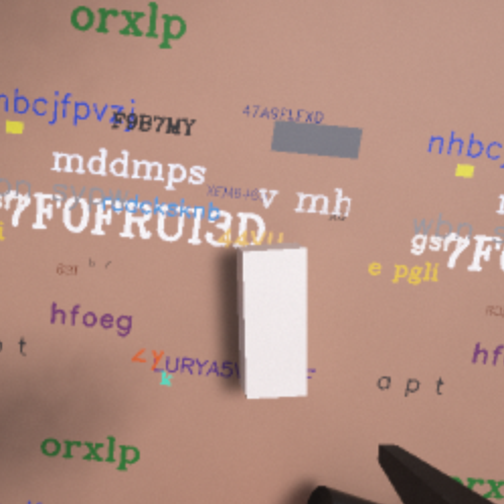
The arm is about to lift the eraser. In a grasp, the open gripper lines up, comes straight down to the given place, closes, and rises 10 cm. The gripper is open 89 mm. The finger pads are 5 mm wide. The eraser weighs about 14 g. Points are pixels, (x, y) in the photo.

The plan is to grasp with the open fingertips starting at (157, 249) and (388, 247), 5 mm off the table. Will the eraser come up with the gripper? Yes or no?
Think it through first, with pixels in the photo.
Way in: clear.
The fingers overlap it by 8 mm from their tips.
Width at the pads: 23 mm
Once gripped, the pads press on it head-on.
Weight: about 14 g
Center of mass: (271, 320), 29 mm horizontally from the middle of where it's gripped
The pads can hold that.
Answer: Yes
